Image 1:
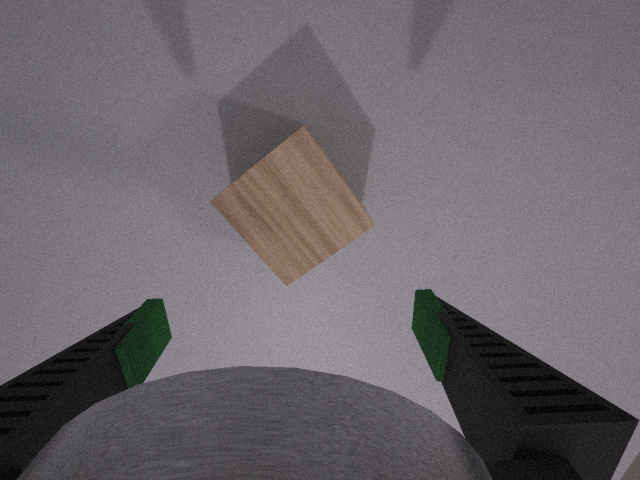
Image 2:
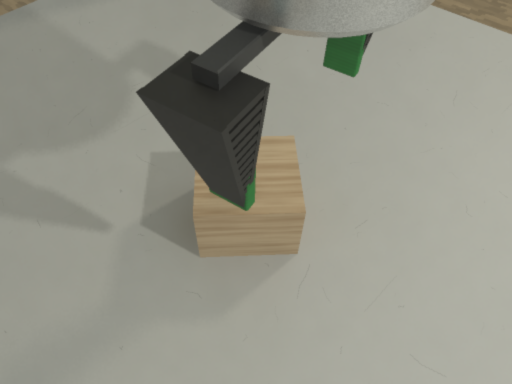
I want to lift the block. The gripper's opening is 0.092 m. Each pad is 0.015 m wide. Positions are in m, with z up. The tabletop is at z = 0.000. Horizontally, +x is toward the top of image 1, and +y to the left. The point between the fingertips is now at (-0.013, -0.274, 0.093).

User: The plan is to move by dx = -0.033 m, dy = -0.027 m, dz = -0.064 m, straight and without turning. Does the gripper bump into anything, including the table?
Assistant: No

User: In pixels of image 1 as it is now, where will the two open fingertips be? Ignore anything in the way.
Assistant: (267, 300) and (418, 294)

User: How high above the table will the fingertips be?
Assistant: 0.029 m

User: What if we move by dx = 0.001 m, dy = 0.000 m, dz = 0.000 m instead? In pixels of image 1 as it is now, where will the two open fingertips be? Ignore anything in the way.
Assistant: (167, 316) and (413, 308)

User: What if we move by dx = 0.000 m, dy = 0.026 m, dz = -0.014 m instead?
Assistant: (120, 298) and (342, 291)

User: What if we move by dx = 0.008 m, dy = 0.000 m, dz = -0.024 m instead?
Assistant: (188, 269) and (398, 262)

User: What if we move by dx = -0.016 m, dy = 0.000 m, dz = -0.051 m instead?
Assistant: (212, 287) and (382, 281)

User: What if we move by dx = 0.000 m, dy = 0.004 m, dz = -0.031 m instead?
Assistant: (186, 279) and (384, 272)

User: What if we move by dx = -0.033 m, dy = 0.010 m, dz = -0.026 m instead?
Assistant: (181, 344) and (369, 337)

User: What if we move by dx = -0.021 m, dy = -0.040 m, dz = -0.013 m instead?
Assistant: (281, 339) and (489, 332)

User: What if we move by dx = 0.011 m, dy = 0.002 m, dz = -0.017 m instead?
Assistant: (175, 271) and (397, 264)
